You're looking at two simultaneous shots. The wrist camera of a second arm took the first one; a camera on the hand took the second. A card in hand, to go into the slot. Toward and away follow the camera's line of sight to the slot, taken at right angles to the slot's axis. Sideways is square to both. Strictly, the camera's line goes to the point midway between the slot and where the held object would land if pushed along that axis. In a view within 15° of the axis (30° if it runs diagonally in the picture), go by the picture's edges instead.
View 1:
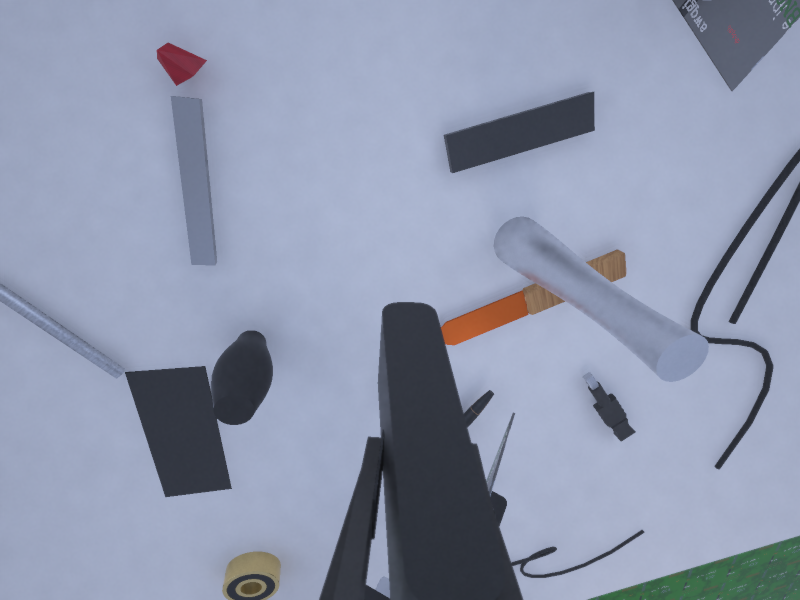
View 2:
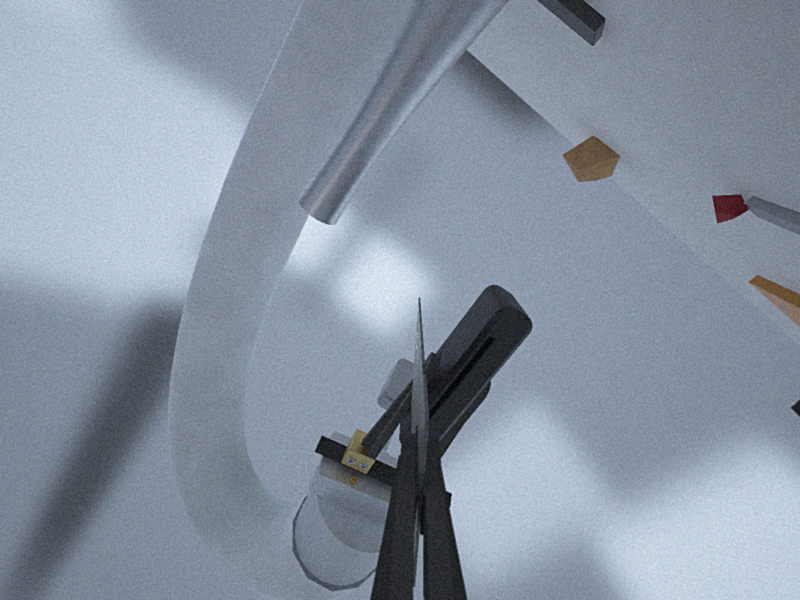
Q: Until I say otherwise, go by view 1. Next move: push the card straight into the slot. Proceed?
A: No. Turn the card 31 degrees clockwise, as seen from its tail end. Move the card 20.4 mm left and 12.9 mm closer to the camera. Then push it straight in.
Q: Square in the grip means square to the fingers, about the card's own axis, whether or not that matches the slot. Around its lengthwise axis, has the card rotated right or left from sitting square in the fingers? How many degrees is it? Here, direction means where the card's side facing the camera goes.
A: 0 degrees
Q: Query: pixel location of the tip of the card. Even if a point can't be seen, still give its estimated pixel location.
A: [496, 470]
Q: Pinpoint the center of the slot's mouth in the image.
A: [425, 479]
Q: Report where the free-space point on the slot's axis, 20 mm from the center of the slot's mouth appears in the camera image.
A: [418, 511]
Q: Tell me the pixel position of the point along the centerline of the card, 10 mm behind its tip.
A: [489, 487]
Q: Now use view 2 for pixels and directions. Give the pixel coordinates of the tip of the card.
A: [415, 354]
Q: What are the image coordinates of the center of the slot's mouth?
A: [455, 383]
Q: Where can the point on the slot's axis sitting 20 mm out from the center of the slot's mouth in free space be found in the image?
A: [460, 408]
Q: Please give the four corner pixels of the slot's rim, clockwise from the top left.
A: [490, 336], [494, 339], [424, 427], [419, 424]
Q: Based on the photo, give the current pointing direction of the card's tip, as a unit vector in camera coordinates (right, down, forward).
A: [0.02, -0.32, 0.95]
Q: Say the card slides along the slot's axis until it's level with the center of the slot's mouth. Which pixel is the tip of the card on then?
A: [415, 353]
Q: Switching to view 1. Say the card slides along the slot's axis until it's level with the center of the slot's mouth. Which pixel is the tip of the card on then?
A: [497, 468]
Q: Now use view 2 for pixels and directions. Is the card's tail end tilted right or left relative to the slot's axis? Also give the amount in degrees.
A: right, 1 degree
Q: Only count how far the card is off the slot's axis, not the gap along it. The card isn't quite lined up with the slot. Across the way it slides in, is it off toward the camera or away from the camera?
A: toward
